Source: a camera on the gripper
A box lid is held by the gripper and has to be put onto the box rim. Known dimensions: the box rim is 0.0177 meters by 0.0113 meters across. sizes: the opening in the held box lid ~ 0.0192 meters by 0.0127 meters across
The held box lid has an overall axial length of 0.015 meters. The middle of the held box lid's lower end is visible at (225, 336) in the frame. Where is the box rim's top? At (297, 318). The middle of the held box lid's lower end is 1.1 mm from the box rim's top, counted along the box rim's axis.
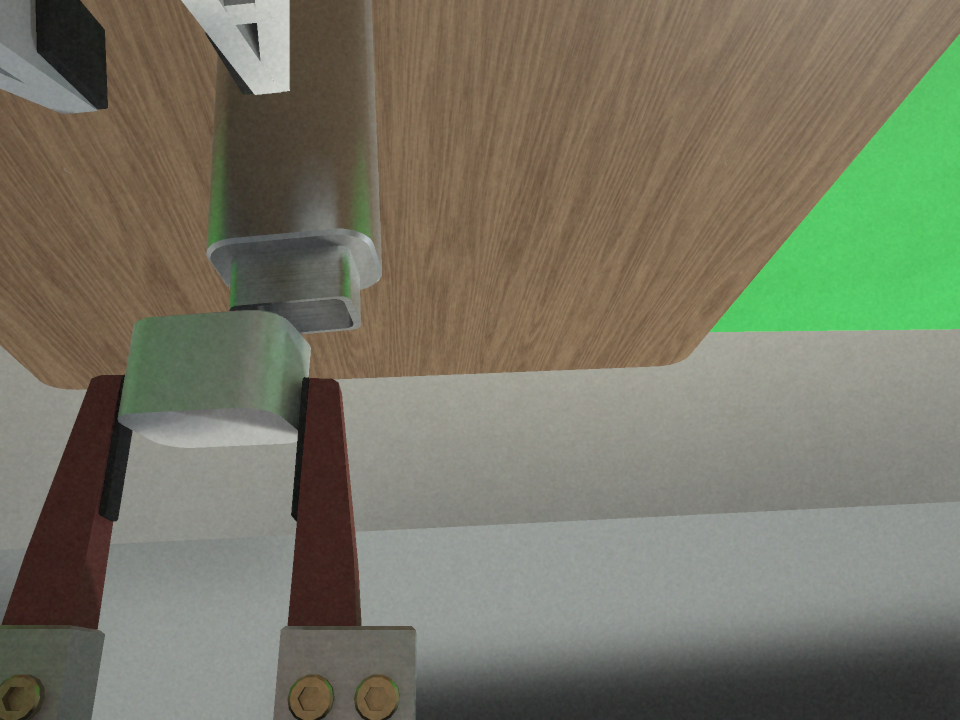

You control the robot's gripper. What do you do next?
Tilt the box lid's tail end 4 degrees right, pivoting on its leading end. Turn it 6 degrees clockwise, as seen from its tail end. Move the box lid 10 mm right and 5 mm towards the camera. Then slide it straight on.

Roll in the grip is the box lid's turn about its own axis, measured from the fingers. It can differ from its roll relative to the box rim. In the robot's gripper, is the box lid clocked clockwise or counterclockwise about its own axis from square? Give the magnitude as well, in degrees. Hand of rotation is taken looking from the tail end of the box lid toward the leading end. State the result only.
counterclockwise, 11 degrees

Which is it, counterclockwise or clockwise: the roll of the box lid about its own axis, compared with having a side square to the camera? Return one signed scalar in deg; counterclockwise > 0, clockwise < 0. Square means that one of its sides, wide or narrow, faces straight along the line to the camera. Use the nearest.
27

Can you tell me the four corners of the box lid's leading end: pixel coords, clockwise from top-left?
(121, 317), (278, 306), (318, 353), (179, 362)

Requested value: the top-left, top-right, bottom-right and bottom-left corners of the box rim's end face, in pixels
(225, 306), (349, 295), (362, 328), (249, 339)

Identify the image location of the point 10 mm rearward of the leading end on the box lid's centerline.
(217, 399)

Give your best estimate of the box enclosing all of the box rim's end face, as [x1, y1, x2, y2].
[225, 295, 362, 339]

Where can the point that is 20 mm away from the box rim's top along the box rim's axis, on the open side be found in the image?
(296, 446)

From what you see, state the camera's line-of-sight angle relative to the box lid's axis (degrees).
67 degrees

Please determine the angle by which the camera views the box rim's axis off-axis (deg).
64 degrees

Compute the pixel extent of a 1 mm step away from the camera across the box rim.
3.0

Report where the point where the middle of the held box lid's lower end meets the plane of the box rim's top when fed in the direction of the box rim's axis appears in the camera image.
(225, 330)

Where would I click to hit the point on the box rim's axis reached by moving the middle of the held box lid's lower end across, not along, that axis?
(297, 324)

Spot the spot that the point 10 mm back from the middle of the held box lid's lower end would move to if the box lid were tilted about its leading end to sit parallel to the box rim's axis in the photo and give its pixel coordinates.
(222, 398)

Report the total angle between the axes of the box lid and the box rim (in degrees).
4 degrees
